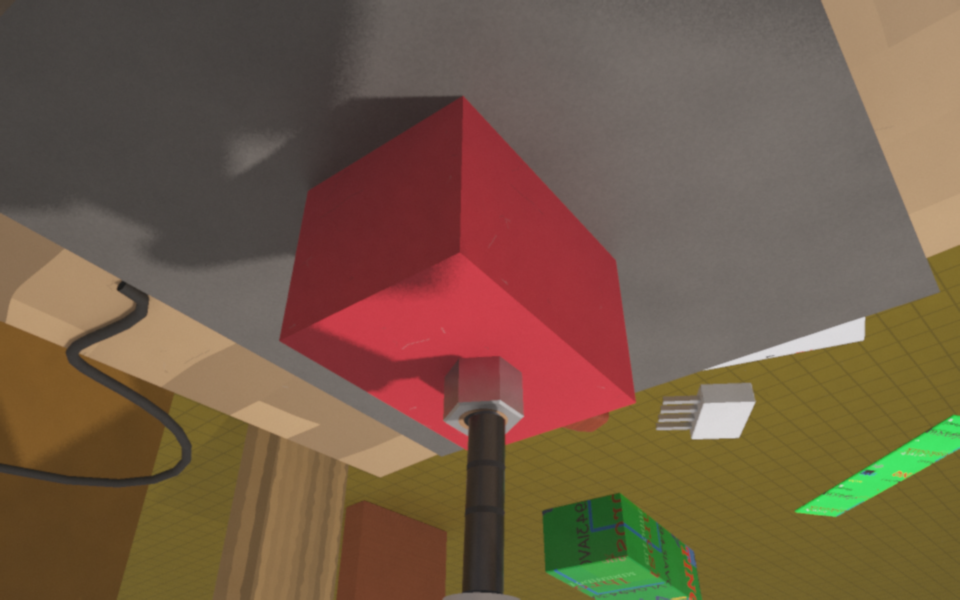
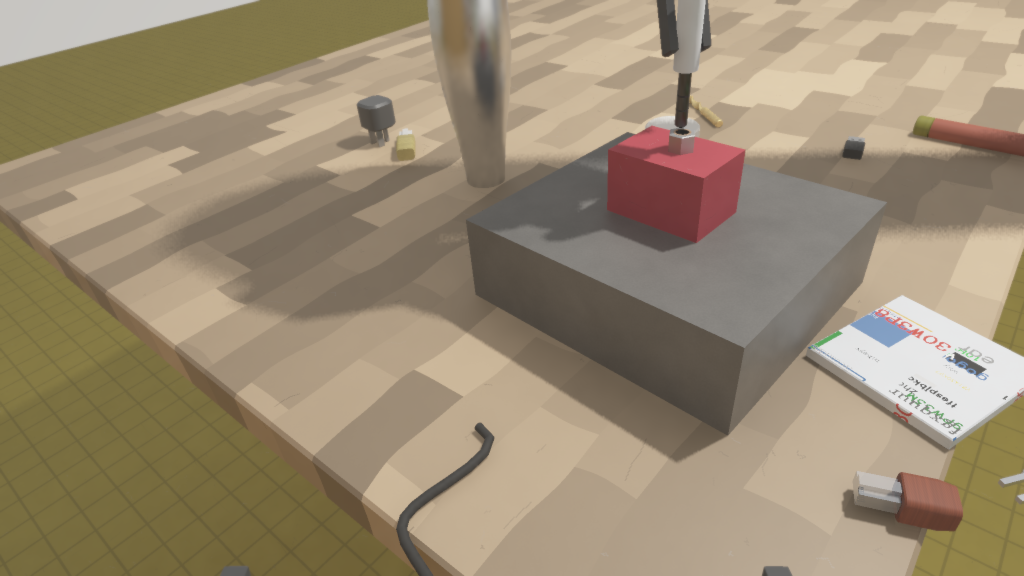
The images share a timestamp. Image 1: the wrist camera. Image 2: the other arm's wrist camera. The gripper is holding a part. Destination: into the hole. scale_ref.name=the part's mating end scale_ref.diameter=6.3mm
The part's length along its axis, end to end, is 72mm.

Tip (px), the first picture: (487, 415)
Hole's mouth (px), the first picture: (483, 420)
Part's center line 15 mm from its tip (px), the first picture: (485, 502)
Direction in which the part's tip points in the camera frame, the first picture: [0.03, -0.84, 0.54]
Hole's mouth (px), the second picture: (682, 132)
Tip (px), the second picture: (680, 125)
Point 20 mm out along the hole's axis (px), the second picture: (685, 93)
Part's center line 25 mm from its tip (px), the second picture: (684, 78)
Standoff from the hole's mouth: 1.5 mm
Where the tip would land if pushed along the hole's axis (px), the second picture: (680, 128)
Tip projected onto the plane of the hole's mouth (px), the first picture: (487, 408)
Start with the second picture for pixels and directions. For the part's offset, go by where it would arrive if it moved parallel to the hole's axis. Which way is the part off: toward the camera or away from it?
Away from the camera, 4.5 mm.
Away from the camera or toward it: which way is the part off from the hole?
away
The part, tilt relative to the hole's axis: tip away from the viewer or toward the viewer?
Away
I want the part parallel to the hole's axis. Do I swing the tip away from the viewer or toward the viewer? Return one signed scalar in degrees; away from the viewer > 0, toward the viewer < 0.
-5
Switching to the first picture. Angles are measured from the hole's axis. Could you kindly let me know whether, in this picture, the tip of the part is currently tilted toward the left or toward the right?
The tip is tilted toward the right.
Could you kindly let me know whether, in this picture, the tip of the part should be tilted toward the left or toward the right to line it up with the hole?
The tip should be tilted toward the left.
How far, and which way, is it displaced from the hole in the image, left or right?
0.7 mm right
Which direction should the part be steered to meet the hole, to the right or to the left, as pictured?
It should be steered to the left.
